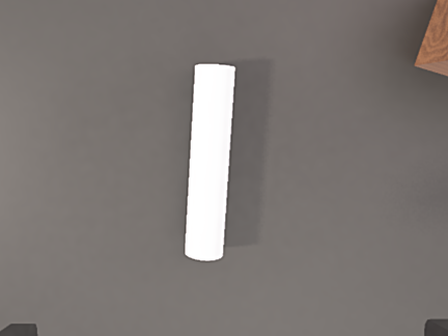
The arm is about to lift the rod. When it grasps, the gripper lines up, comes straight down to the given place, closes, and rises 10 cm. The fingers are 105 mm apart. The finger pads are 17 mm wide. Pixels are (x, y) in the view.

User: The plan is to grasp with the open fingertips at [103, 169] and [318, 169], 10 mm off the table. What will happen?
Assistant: It's held firmly, and lifts cleanly.
